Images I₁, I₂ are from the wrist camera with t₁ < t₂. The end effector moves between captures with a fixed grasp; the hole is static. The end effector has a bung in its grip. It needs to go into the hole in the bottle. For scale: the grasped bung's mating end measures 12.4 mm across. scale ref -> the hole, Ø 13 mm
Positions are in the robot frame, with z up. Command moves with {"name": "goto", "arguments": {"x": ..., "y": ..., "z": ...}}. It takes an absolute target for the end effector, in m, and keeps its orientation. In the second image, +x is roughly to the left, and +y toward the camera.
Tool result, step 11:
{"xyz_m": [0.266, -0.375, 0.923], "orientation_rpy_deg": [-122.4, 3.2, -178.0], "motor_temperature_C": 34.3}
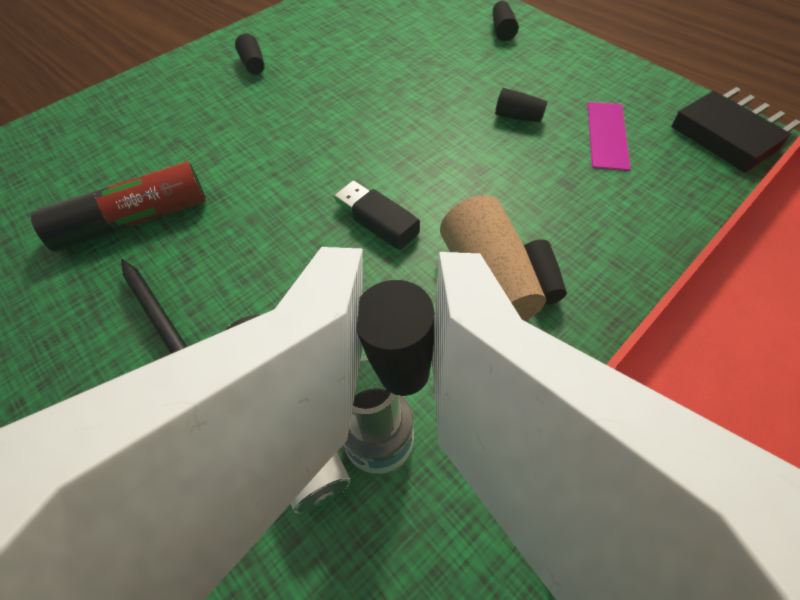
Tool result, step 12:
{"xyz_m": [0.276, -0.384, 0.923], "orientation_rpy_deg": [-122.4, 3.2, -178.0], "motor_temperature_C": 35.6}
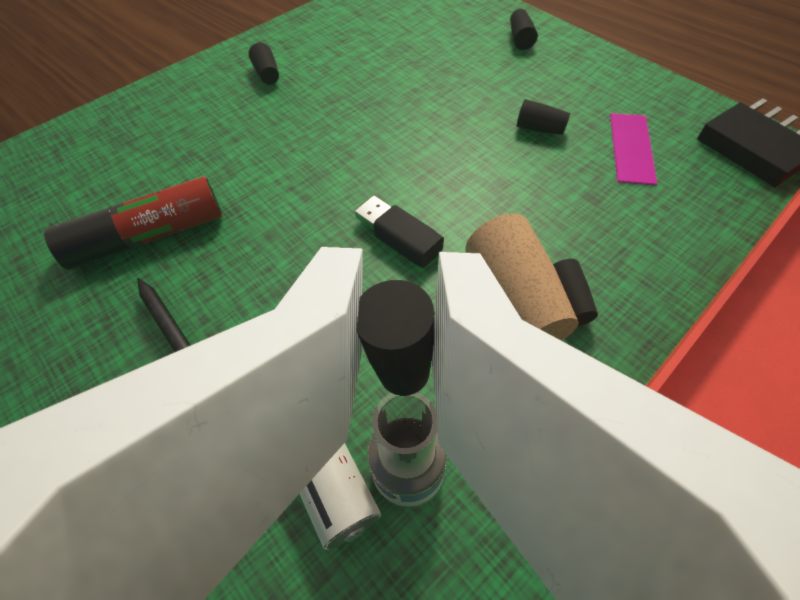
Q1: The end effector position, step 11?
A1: [0.266, -0.375, 0.923]
